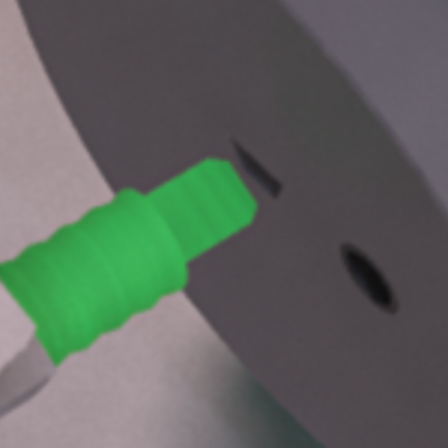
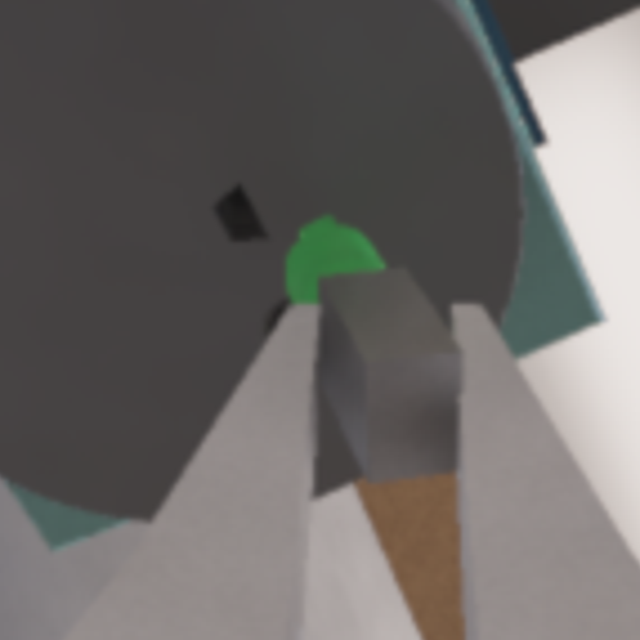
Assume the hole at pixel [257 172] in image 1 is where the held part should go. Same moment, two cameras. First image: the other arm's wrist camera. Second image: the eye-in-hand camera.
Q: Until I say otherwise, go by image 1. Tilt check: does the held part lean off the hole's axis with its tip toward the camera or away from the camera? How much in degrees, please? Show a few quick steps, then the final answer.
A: If it were straight, the held part would be seen about 72° from end-on
It's seen about 63° from end-on
Its rear end leans 72 - 63 = 9° toward the camera, so its tip points away from the camera
=> Away, 9°
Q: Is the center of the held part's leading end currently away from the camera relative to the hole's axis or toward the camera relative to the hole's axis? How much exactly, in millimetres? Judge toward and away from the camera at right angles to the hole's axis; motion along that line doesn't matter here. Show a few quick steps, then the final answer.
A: Image 1: tip at (238, 187), hole at (257, 172)
Image 2: tip at (312, 240), hole at (238, 217)
Let g be the gap along the axis, d the offset away from image 1's camera, and s the offset downward in image 1
s ≈ 0.1 mm
In image 1 it looks 2.2 mm out along the axis: 0.95 g + 0.31 d = 2.2
In image 2 it looks 8.3 mm across the axis (right is positive): -1.0 d - 0.01 s = 8.3
Solving: g = 5.0 mm, d = -8.3 mm
=> Toward, 8.3 mm
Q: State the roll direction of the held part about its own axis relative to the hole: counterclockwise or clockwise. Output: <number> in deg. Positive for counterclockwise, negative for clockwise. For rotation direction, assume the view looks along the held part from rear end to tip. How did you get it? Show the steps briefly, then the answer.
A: Across its tip, its midline runs from (224, 167) to (252, 208)
Matched to the hole, that would run from (222, 172) to (254, 203)
So it's rolled about 24° clockwise
=> -24
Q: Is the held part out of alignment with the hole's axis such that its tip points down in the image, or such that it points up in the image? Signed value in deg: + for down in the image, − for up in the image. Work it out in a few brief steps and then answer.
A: Tip at (238, 187)
20 mm back along its center line: (57, 297)
If it were straight, that would be at (61, 321)
The difference has a component of 21.7 px up in the image
At about 11.74 px/mm, that's 21.7 / 11.74 = 1.8 mm
Its rear end leans asin(1.8 / 20) = 5° that way, so its tip points down in the image
=> 5
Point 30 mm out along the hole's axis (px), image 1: (0, 366)
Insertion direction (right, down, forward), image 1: [0.76, -0.53, 0.37]
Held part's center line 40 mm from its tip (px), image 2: (400, 391)
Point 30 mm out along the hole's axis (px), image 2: (234, 343)
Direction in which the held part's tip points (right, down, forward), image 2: [-0.24, -0.28, 0.93]
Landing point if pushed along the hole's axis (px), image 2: (311, 221)
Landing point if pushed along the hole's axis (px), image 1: (281, 155)
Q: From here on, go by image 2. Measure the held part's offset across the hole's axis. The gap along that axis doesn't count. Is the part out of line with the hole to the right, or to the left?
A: right
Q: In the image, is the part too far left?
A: No
